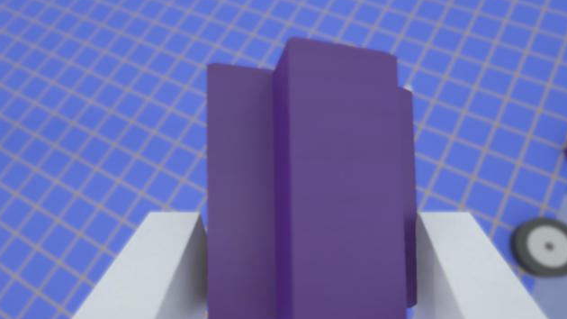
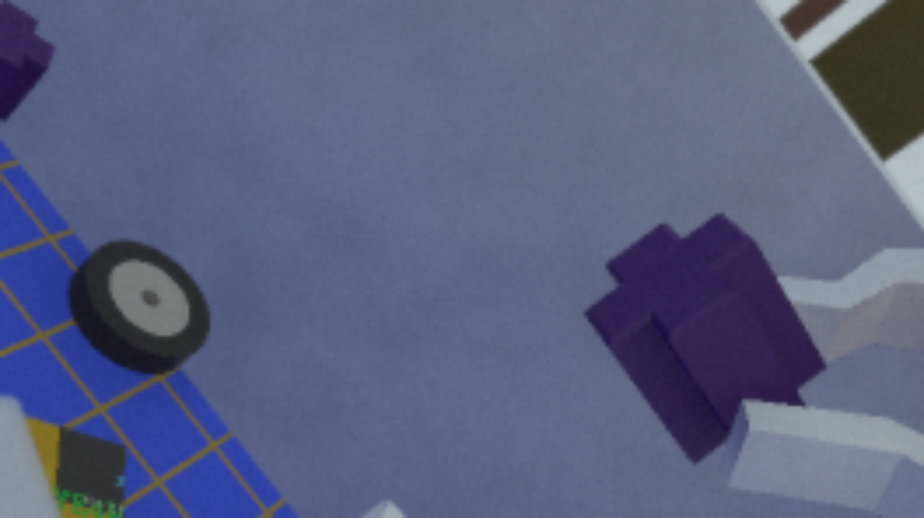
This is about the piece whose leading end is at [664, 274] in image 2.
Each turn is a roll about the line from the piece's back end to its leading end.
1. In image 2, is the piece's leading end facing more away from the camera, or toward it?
Toward

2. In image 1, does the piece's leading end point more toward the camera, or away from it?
Away

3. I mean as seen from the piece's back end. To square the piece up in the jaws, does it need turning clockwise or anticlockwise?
Anticlockwise
